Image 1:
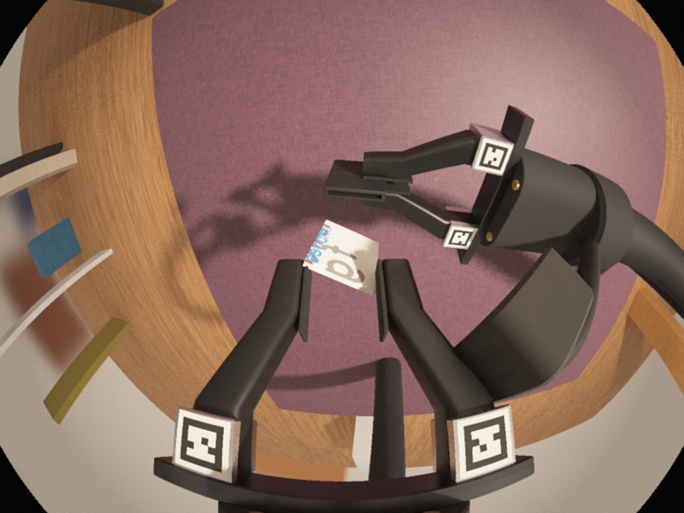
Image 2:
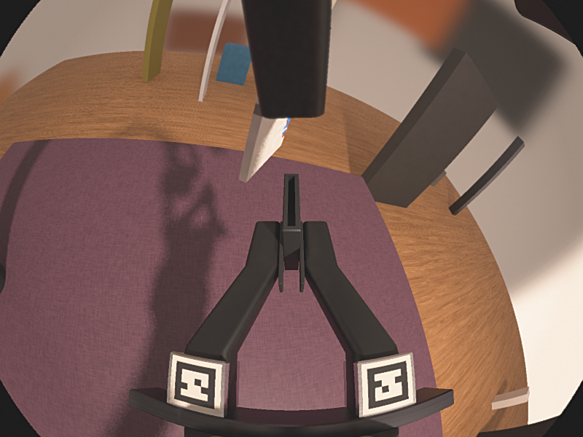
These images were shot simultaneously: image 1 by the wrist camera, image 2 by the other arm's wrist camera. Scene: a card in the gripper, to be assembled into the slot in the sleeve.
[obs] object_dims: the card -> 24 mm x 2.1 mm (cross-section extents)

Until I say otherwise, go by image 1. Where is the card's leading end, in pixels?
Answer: (351, 233)

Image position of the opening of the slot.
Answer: (354, 194)

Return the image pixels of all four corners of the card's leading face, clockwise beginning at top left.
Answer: (326, 219), (378, 242), (376, 246), (324, 223)

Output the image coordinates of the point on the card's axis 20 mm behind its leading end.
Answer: (344, 258)

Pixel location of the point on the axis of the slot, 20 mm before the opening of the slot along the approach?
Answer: (348, 224)

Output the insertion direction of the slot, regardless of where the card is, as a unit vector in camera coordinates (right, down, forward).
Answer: [0.15, -0.76, 0.63]

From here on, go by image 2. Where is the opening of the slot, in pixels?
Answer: (291, 197)

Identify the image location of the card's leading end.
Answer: (262, 160)

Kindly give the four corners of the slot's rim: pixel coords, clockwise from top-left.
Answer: (288, 175), (294, 175), (295, 226), (287, 226)

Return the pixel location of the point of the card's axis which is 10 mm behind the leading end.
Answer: (271, 129)

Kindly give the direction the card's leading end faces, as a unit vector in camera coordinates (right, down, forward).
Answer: [-0.31, 0.62, 0.72]

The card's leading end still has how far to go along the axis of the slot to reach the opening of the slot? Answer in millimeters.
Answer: 16.4 mm

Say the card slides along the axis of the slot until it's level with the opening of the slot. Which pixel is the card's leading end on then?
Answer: (267, 200)

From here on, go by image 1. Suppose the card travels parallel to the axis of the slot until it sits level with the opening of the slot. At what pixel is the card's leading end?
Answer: (356, 209)

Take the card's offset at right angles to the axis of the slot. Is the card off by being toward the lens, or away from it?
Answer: Away from the lens, 8.0 mm.

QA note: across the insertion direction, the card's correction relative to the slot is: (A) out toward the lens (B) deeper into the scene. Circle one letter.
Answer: A

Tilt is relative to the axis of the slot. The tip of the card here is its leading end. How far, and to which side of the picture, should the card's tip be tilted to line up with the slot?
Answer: 3° to the left

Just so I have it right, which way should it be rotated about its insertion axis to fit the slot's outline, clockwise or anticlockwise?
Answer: Anticlockwise

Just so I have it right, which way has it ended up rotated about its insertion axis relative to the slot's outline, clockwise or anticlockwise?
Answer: Clockwise

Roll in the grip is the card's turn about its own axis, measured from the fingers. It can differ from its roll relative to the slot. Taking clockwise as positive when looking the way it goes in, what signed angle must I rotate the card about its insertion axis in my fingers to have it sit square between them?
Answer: -22°

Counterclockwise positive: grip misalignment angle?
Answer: -22°

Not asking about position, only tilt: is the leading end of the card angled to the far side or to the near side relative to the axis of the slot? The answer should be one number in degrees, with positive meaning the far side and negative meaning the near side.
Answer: 18

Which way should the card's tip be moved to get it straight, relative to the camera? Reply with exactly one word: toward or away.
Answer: toward
